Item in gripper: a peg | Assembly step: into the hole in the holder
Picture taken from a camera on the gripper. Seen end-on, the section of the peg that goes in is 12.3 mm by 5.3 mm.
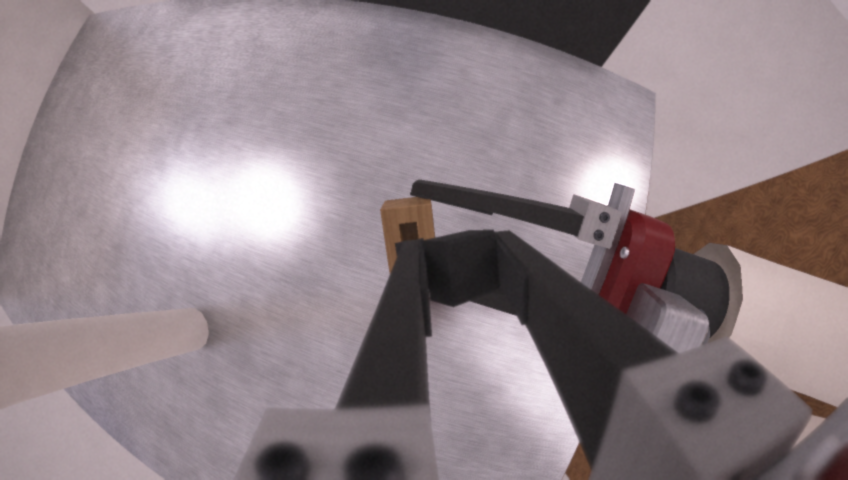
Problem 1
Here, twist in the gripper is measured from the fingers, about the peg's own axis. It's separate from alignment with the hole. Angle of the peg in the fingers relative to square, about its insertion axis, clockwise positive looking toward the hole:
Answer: -3°
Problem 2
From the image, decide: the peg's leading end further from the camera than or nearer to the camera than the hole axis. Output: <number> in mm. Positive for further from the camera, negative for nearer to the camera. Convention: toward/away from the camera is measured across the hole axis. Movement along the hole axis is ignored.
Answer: 3.1
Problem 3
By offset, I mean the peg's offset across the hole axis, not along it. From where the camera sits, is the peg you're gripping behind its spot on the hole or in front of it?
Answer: Behind
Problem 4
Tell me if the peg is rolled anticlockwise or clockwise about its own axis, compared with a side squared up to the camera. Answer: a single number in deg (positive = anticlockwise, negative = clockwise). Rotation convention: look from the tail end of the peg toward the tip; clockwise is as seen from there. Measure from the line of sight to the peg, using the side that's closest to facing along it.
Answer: 18
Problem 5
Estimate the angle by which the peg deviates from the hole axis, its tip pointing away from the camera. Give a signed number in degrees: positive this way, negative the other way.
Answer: 17
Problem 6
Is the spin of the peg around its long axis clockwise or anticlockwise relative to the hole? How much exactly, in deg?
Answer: 1 degree clockwise
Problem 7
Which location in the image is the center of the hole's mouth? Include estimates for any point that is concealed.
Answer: (409, 240)
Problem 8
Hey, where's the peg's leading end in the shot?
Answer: (403, 258)
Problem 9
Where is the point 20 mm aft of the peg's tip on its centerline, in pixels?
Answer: (434, 262)
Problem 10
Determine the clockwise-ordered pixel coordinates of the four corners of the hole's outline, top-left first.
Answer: (398, 224), (416, 221), (420, 256), (403, 258)
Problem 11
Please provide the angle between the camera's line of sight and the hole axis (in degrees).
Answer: 15
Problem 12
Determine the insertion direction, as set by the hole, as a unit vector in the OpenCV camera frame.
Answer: [-0.02, -0.26, 0.97]
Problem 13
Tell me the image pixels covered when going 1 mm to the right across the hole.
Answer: 2.5
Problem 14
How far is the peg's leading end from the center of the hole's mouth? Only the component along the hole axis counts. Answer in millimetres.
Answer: 14.0 mm
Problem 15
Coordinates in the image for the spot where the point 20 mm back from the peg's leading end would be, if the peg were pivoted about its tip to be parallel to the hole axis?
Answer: (401, 279)
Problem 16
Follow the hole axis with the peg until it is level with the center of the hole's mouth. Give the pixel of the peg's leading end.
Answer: (404, 247)
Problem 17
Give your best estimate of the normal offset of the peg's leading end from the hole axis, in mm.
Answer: 3.7
